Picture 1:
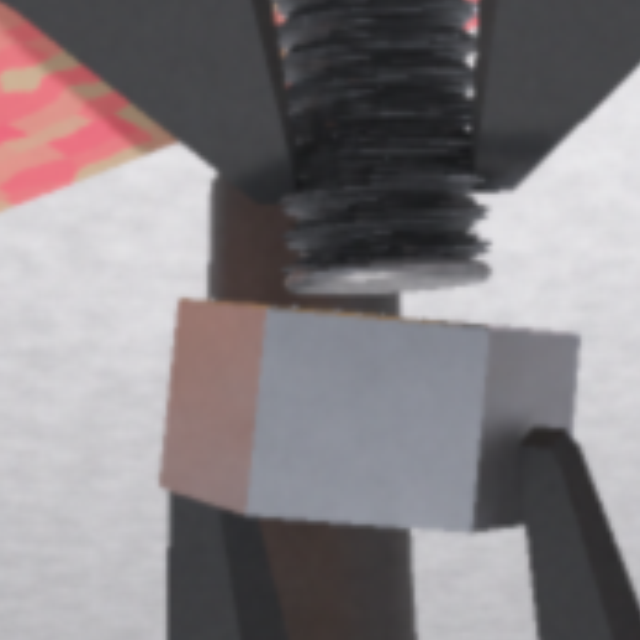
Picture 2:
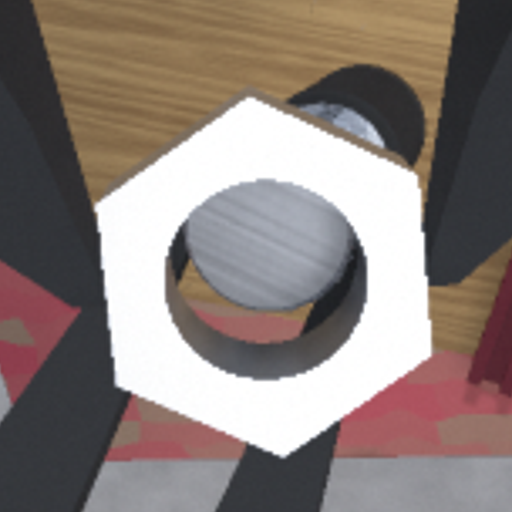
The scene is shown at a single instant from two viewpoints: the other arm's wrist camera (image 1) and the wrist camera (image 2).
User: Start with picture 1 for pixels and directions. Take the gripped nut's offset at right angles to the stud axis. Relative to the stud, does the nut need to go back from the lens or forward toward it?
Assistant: Back from the lens, 1.8 mm.

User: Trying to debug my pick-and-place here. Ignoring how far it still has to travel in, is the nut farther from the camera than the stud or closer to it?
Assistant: Closer

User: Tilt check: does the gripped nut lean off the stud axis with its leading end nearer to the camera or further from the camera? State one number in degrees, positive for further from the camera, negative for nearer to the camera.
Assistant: -3

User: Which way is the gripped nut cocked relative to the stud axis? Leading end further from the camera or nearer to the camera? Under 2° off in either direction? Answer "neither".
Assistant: nearer

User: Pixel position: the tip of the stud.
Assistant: (389, 286)

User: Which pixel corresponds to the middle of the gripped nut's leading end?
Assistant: (380, 315)

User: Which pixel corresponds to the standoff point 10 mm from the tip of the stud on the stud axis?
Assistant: (395, 395)

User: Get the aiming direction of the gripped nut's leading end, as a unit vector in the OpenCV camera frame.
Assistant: [0.09, -0.99, 0.09]

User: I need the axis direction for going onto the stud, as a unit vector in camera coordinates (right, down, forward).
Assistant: [-0.06, -0.99, 0.14]

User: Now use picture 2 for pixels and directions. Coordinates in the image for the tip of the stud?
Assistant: (267, 229)

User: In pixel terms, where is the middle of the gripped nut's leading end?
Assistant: (264, 251)

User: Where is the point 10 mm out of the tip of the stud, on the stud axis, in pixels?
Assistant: (254, 243)

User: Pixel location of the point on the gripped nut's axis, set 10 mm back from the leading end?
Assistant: (265, 268)

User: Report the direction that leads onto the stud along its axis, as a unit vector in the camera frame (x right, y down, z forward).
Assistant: [0.06, -0.18, 0.98]

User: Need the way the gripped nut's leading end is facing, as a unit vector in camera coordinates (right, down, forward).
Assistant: [-0.09, -0.19, 0.98]

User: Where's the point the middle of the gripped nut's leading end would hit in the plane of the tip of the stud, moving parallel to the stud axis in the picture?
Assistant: (268, 247)

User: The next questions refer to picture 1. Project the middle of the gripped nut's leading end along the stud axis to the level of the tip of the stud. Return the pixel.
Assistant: (379, 285)

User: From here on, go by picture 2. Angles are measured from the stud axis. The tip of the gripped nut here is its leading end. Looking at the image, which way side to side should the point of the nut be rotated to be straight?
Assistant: Right
